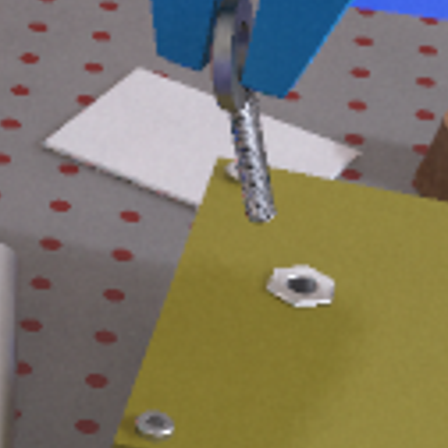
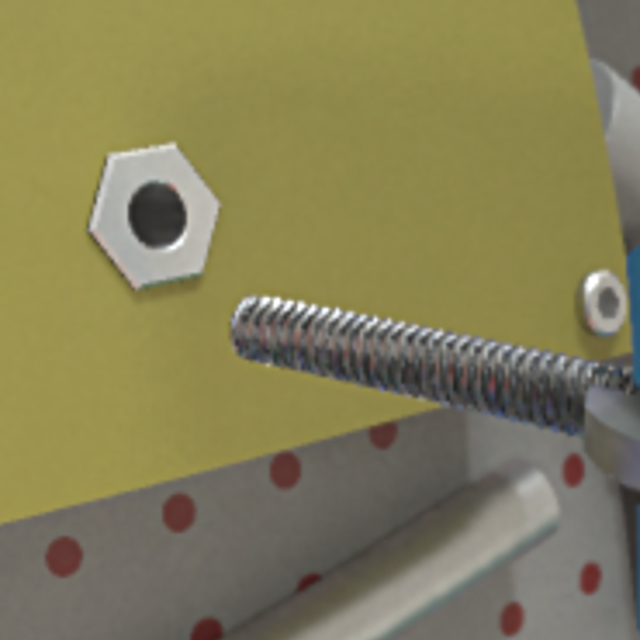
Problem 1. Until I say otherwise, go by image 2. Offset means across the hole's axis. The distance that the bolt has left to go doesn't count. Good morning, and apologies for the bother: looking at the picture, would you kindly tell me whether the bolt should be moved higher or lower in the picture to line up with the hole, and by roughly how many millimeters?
Higher, by 9.3 mm
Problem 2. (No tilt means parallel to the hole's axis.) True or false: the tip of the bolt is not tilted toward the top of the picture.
False
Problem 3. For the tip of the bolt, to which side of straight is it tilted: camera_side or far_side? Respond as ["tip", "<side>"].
["tip", "camera_side"]
